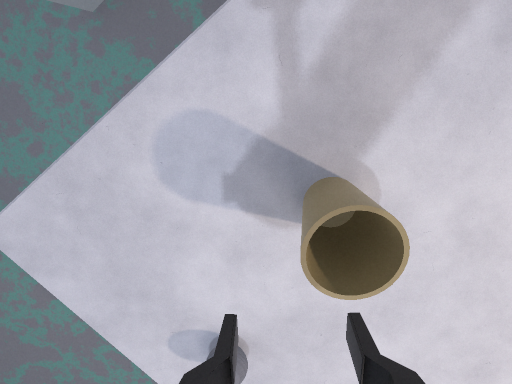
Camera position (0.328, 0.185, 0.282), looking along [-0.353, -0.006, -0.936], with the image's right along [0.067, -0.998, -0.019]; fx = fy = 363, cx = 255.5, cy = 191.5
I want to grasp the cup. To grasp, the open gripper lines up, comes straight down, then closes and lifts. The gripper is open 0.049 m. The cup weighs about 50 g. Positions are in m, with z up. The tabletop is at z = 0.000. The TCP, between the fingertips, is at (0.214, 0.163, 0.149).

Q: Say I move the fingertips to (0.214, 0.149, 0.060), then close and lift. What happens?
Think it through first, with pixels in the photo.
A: Open fingertips: (267, 237) and (339, 236)
Their height above the table: 0.060 m
Way in: clear.
The fingers overlap it by 0.024 m from their tips.
Width at the pads: 0.007 m
Once gripped, the pads press on it about 5° from head-on.
Weight: about 50 g
Center of mass: (340, 224), 0.030 m horizontally from the middle of where it's gripped
The pads can hold that.
Answer: It's held firmly, and lifts cleanly.
